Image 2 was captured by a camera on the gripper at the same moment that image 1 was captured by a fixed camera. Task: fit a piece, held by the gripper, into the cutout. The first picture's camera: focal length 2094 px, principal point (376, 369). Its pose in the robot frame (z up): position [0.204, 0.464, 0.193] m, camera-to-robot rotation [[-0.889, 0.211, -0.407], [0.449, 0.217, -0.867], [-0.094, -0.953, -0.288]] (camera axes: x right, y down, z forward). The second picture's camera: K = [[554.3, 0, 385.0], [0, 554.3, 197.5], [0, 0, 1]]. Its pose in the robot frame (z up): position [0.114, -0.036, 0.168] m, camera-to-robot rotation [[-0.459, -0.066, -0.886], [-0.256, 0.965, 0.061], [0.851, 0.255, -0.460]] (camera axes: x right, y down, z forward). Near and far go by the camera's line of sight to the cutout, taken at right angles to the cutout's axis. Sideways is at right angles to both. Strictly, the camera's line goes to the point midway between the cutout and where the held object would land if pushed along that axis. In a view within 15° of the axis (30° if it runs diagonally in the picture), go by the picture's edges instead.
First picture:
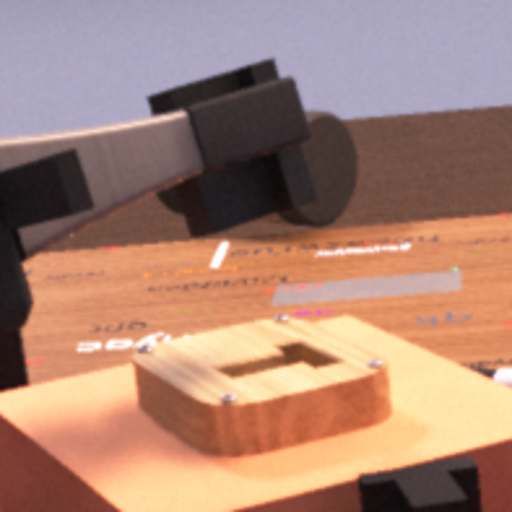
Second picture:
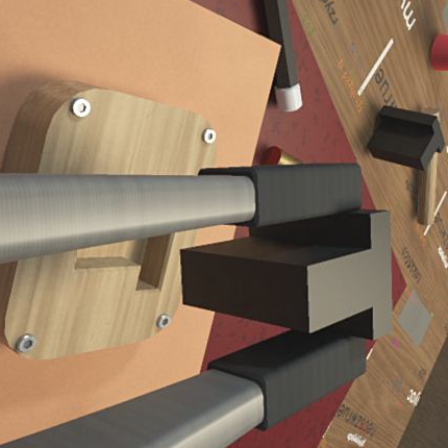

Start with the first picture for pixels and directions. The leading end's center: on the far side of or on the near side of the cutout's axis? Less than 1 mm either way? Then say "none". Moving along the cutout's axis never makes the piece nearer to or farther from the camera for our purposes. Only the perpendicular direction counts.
far side
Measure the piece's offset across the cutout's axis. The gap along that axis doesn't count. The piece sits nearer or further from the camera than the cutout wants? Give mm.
Further, 5 mm.
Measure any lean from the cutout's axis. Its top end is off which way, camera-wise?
Away from the camera.
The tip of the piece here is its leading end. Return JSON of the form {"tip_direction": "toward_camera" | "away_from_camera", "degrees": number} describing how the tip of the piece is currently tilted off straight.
{"tip_direction": "toward_camera", "degrees": 9.2}
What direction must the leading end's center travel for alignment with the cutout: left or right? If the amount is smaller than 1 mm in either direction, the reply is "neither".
right
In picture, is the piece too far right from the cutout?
No
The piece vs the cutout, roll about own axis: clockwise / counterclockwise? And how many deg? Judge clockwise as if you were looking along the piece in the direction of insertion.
counterclockwise, 9.5°
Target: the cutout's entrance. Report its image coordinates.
(272, 360)
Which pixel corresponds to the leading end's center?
(247, 221)
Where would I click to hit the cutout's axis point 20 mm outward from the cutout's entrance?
(264, 283)
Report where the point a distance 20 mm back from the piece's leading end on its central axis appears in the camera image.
(222, 142)
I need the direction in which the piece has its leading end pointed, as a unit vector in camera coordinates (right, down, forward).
[0.29, 0.95, 0.14]
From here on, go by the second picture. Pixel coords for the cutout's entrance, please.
(129, 245)
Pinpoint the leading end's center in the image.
(230, 265)
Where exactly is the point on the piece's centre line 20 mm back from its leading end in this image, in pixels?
(293, 275)
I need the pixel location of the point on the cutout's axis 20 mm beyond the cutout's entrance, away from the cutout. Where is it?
(181, 269)
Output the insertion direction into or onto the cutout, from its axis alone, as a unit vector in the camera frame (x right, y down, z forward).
[-0.85, -0.25, 0.46]
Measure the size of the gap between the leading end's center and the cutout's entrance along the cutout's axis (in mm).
35 mm
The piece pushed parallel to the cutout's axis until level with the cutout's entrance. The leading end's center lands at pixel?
(133, 224)
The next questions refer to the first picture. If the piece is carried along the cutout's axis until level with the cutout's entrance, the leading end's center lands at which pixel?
(262, 356)
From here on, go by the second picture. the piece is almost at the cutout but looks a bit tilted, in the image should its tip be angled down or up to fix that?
its tip should be angled up.
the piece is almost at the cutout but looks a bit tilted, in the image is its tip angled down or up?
its tip is angled down.
